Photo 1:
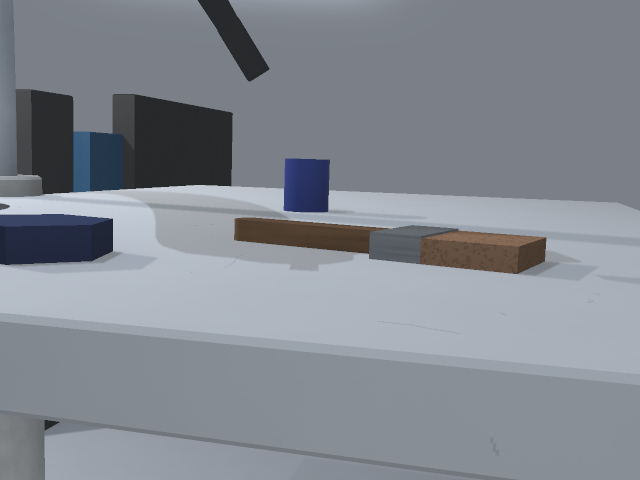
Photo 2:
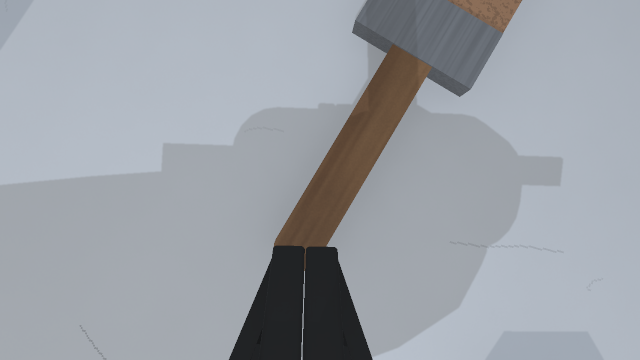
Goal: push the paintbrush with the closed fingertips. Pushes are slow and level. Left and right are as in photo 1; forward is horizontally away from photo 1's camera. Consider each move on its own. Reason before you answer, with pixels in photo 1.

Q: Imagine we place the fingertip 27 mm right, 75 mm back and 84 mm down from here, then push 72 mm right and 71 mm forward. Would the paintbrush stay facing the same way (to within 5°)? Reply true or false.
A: Center of mass: (402, 242)
Path: (299, 243) to (432, 233)
Looking along the push, its line passes 13 mm left of the center of mass.
Pushing on the left turns it clockwise.
Answer: false

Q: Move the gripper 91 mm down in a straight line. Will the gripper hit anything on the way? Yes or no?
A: Path of the gripper's tip: (258, 74) to (255, 239)
Height above the table: 92 mm to 1 mm
After 78 mm, a finger hits the paintbrush at (246, 220).
Answer: Yes

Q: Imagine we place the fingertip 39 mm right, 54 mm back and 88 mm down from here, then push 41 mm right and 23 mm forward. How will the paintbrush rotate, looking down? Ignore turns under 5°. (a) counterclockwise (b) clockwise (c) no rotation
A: Center of mass: (402, 242)
Path: (325, 246) to (404, 243)
Looking along the push, its line passes 10 mm left of the center of mass.
Pushing on the left turns it clockwise.
Answer: b

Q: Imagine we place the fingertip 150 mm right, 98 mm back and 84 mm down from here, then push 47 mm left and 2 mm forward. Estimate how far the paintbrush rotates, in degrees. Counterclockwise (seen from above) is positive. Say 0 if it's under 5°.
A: Center of mass: (402, 242)
Path: (582, 257) to (472, 253)
Looking along the push, its line passes 52 mm left of the center of mass.
Pushing on the left turns it clockwise.
Answer: -16

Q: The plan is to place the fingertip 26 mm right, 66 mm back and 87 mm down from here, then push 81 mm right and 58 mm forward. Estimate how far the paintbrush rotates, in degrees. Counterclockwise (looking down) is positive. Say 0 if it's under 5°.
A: Center of mass: (402, 242)
Path: (298, 247) to (447, 239)
Looking along the push, its line passes 11 mm left of the center of mass.
Pushing on the left turns it clockwise.
Answer: -49
